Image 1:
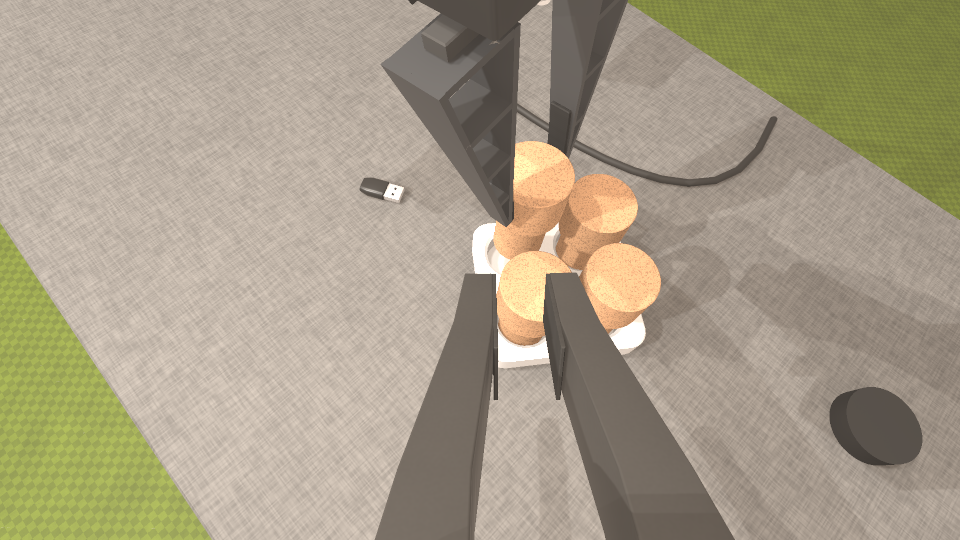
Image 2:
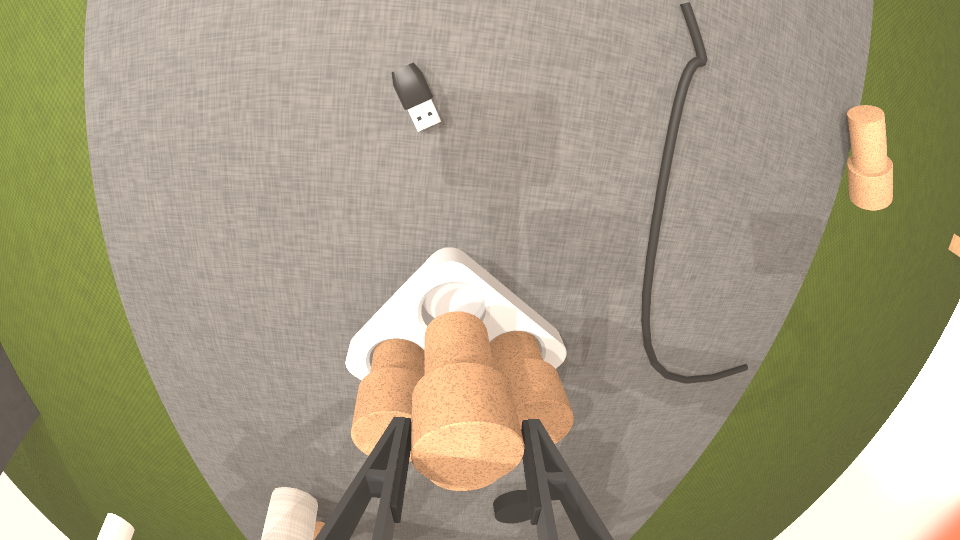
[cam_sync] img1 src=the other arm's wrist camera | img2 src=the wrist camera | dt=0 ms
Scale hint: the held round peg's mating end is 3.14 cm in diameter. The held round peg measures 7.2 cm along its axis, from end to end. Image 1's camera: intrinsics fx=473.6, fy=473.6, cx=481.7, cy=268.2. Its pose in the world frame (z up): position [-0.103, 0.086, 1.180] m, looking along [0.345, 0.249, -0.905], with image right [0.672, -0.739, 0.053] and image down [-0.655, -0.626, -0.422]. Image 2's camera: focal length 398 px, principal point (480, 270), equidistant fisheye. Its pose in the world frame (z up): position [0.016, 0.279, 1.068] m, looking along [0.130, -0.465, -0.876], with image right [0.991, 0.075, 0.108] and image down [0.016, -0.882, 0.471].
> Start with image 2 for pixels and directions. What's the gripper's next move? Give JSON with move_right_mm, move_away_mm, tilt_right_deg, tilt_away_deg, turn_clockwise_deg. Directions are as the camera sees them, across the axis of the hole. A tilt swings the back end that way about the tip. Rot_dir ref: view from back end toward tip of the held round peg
{"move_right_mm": 0.0, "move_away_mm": -1.1, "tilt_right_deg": 0, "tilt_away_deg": 0, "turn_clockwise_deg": 0}
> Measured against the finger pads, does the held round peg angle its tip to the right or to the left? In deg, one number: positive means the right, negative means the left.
-5
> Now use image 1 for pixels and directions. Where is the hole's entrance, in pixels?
(512, 252)
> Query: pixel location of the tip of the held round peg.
(517, 239)
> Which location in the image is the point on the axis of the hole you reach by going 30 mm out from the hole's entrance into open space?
(518, 230)
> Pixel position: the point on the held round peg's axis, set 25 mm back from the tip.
(522, 219)
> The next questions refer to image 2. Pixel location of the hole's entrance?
(453, 313)
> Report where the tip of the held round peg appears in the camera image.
(456, 337)
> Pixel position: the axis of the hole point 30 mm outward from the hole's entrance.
(457, 349)
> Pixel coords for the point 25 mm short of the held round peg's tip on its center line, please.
(459, 371)
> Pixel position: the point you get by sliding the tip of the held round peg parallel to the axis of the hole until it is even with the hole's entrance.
(454, 315)
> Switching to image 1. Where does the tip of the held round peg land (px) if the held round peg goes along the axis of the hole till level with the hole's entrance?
(514, 253)
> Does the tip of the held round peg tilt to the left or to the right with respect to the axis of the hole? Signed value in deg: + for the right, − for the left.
0
